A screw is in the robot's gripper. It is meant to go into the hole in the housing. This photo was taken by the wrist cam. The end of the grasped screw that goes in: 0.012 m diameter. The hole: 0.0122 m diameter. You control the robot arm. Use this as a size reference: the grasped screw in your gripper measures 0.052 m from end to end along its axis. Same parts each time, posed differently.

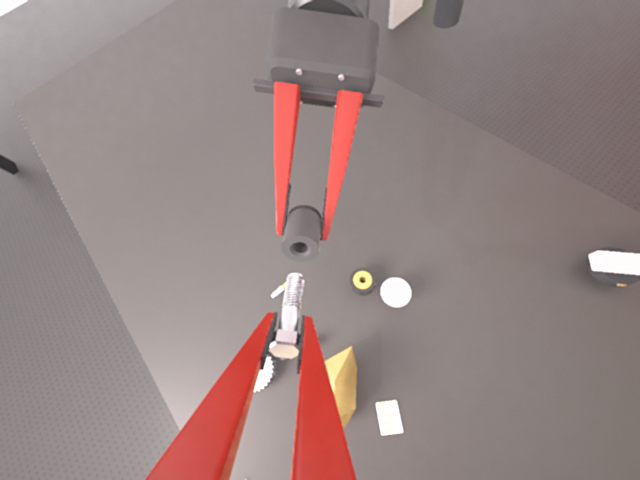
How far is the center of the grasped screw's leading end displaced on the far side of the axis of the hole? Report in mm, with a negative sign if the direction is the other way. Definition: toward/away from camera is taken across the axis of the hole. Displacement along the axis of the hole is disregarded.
1.7

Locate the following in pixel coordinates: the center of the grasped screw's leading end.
[295, 278]

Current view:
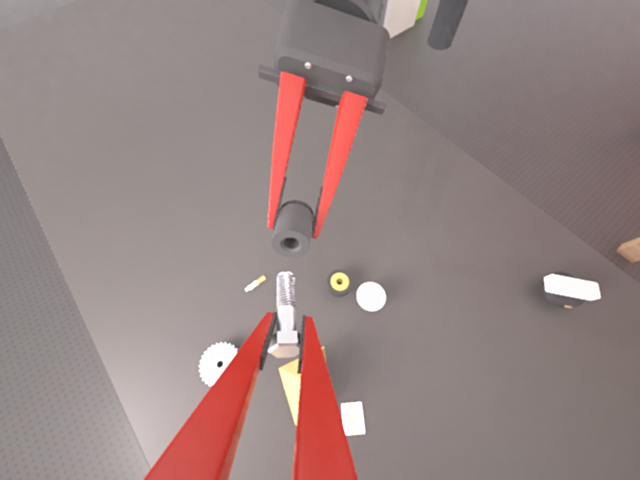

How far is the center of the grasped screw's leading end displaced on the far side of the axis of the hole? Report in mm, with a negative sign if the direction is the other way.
4.8

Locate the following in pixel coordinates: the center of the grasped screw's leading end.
[285, 276]

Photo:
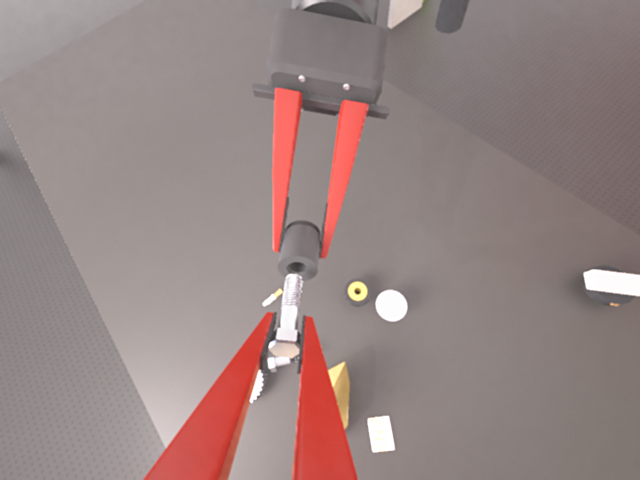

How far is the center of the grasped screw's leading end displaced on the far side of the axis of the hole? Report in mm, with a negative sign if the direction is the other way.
1.6

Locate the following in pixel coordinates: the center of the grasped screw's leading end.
[294, 279]

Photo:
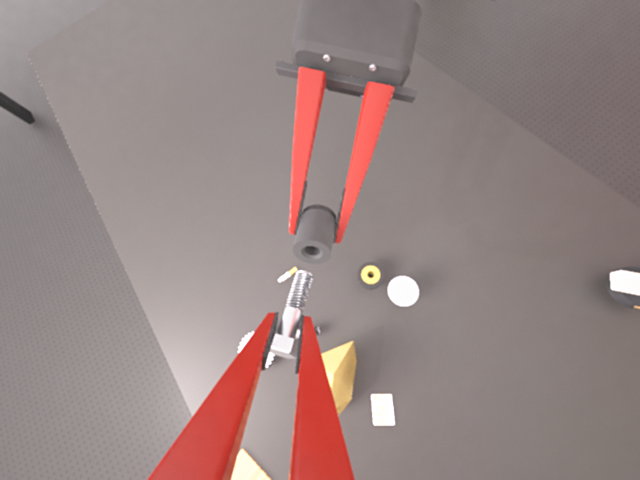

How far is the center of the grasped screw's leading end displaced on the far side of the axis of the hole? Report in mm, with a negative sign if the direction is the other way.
-4.0

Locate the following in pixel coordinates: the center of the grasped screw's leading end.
[304, 274]

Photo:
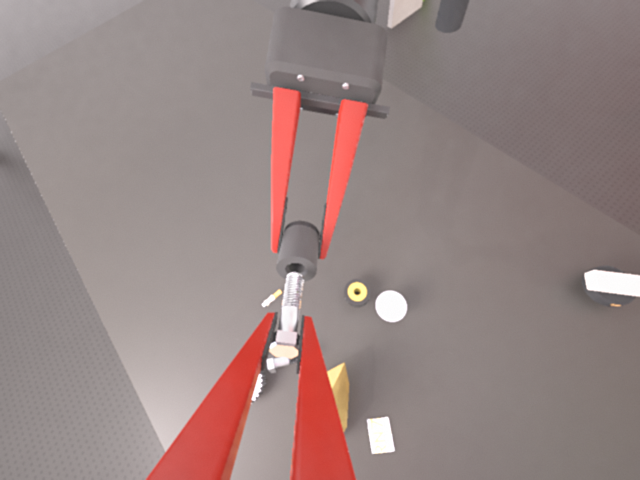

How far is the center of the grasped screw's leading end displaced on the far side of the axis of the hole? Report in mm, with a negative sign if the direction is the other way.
0.0

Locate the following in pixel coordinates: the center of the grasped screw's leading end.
[295, 277]

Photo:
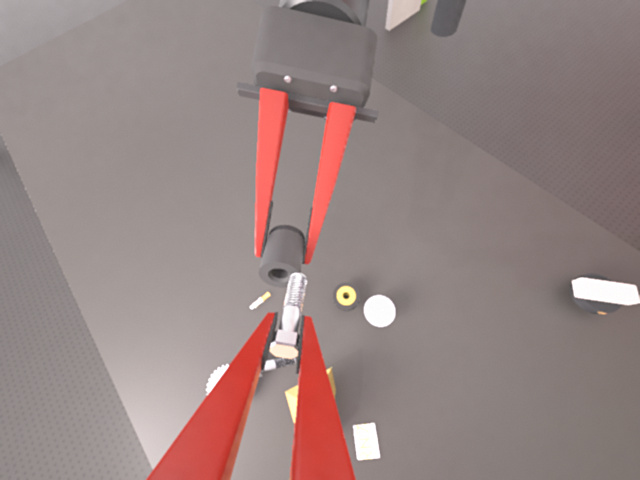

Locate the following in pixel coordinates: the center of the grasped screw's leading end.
[298, 277]
